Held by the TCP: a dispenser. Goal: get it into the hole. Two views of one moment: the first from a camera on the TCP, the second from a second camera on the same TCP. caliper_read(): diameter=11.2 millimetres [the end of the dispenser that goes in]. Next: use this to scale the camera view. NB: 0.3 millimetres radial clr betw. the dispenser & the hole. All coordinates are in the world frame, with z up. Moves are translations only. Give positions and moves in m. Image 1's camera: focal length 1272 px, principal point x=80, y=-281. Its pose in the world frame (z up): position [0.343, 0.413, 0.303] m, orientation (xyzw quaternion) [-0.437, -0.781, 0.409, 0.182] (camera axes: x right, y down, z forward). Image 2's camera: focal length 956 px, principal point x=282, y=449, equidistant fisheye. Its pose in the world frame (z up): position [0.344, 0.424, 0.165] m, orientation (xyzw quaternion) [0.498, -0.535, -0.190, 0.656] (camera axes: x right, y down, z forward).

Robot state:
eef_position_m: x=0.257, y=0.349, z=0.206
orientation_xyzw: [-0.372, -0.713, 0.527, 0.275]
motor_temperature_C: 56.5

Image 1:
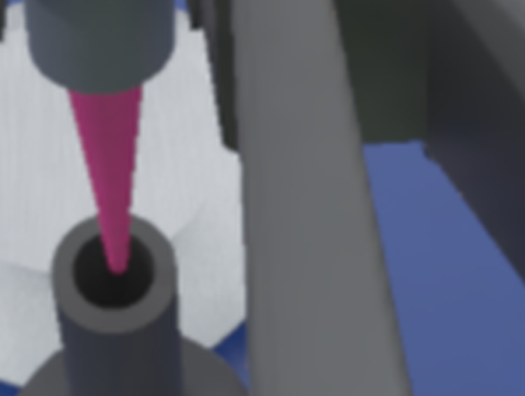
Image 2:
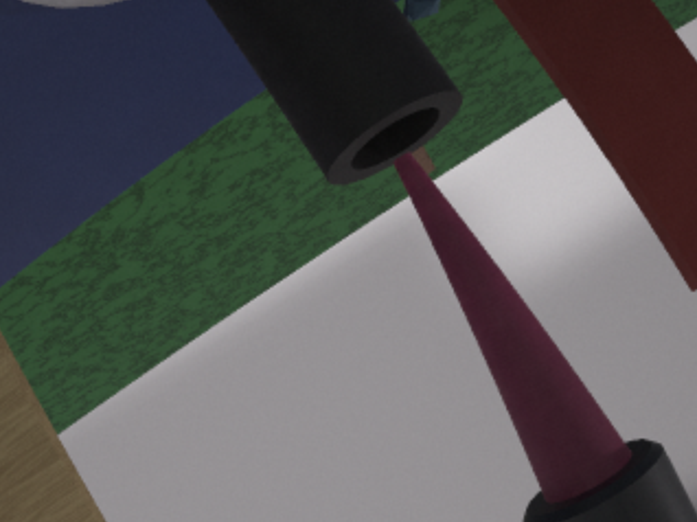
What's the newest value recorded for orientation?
[-0.372, -0.713, 0.527, 0.275]
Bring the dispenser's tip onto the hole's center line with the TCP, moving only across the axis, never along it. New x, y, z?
x=0.257, y=0.348, z=0.206
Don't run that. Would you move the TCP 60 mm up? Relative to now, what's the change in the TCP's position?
x=0.000, y=0.000, z=0.060
